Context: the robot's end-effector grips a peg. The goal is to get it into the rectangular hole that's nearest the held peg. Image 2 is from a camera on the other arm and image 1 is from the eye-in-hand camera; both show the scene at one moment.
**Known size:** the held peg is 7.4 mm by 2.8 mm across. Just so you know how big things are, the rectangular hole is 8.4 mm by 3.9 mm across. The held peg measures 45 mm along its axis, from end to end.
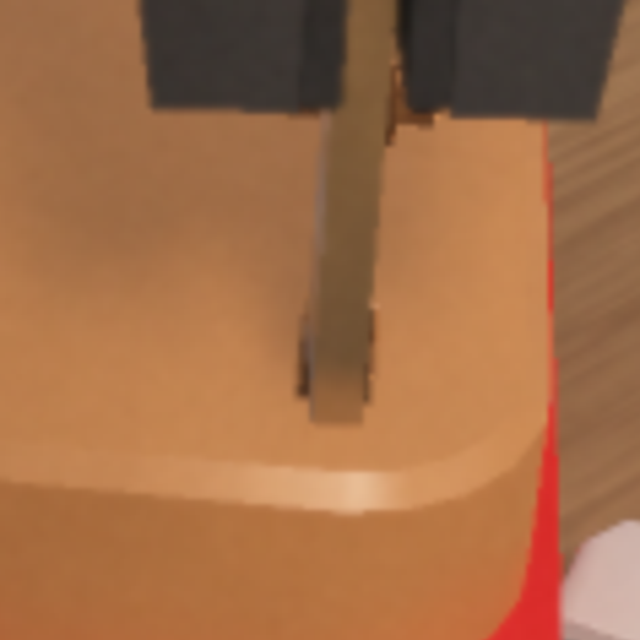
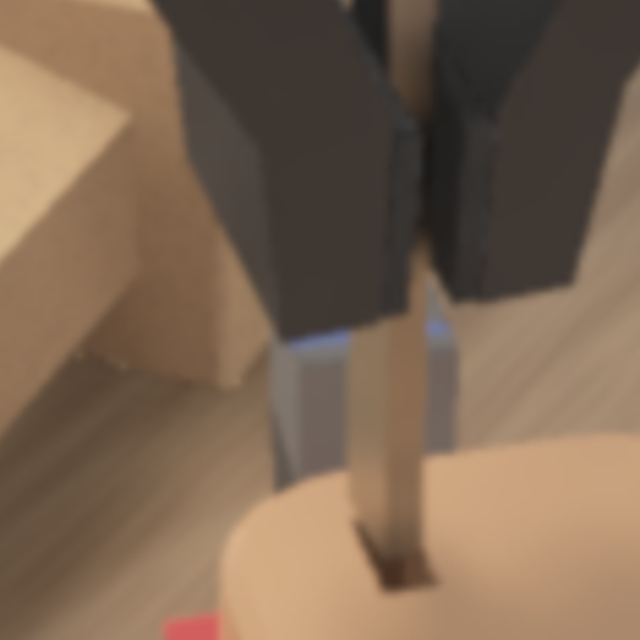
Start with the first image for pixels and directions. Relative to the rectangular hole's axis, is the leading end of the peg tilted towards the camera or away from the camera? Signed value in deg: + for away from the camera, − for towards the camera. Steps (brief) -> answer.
Leading end at (334, 380)
20 mm back along its center line: (355, 75)
If it were straight, that would be at (355, 75)
The difference has a component of 0.0 px away from the camera
At about 10.66 px/mm, that's 0.0 / 10.66 = 0.0 mm
Its rear end leans asin(0.0 / 20) = 0° that way
=> 0
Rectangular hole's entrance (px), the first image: (338, 349)
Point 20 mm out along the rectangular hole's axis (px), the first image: (359, 48)
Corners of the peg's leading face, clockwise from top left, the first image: (306, 336), (356, 337), (362, 425), (310, 424)
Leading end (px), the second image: (384, 525)
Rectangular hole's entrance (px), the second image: (394, 551)
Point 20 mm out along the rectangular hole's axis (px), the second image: (397, 315)
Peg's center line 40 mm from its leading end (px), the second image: (391, 30)
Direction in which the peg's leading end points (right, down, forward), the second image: [-0.03, 0.81, 0.59]
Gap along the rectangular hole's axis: 0.1 mm
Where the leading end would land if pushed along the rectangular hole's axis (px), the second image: (384, 527)
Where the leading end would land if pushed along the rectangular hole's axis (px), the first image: (333, 382)
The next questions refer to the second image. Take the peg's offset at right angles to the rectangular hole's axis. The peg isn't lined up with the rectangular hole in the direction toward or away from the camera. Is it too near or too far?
Too far
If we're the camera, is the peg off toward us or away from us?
away from us
